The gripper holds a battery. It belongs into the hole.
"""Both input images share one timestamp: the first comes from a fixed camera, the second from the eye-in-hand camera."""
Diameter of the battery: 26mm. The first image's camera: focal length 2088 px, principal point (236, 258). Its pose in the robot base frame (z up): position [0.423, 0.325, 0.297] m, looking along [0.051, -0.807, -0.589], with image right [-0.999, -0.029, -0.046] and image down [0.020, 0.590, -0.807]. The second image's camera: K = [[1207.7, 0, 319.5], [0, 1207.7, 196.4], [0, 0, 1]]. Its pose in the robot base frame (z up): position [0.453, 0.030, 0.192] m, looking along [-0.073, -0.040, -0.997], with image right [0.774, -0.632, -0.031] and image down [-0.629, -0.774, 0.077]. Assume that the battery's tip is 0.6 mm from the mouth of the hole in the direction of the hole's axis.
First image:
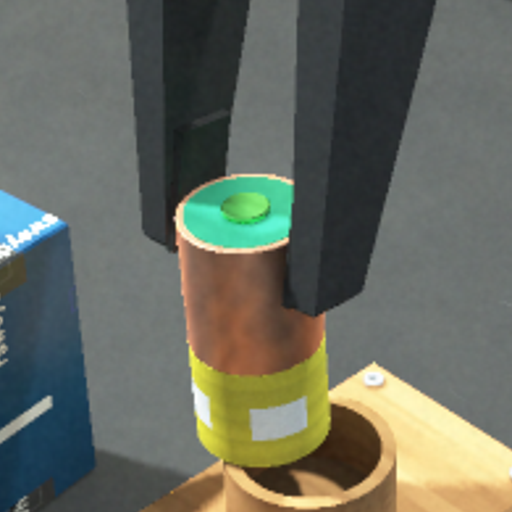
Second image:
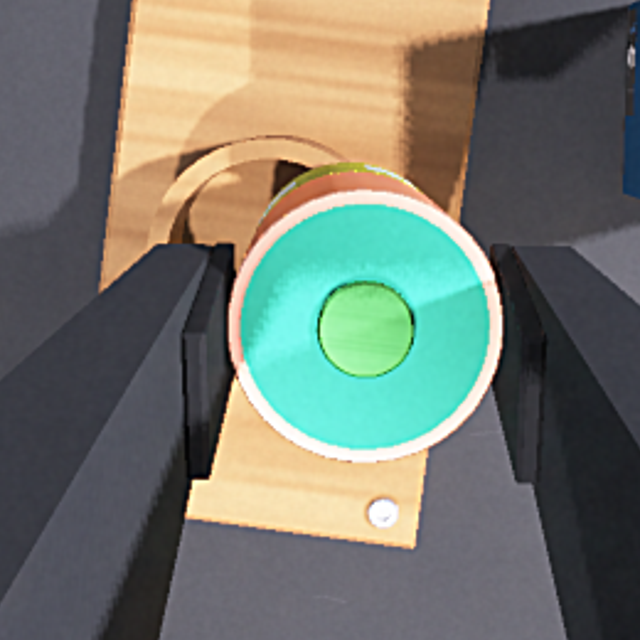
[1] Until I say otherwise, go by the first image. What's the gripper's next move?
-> Shift the battery 8.6 mm to the right and 6.6 mm nearer to the camera. Then push it straight in.
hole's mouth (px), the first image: (309, 448)
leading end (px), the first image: (264, 425)
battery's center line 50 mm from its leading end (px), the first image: (245, 211)
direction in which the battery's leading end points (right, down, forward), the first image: [0.07, 0.82, 0.57]
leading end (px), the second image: (349, 258)
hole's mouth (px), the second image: (269, 262)
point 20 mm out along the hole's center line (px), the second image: (257, 284)
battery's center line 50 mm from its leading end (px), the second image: (365, 327)
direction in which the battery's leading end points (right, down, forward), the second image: [-0.01, -0.08, 1.00]
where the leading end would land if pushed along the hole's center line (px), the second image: (349, 257)
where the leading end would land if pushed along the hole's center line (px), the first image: (264, 427)
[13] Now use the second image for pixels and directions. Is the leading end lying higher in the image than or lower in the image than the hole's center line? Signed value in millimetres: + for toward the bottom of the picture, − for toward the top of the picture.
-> -0.7
